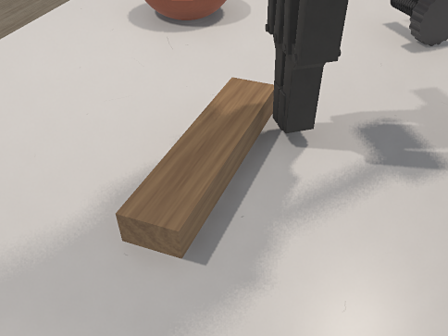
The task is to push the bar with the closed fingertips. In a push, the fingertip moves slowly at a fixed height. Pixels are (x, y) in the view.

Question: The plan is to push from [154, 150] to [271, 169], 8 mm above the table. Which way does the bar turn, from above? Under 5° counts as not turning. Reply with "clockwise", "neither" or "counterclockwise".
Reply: counterclockwise
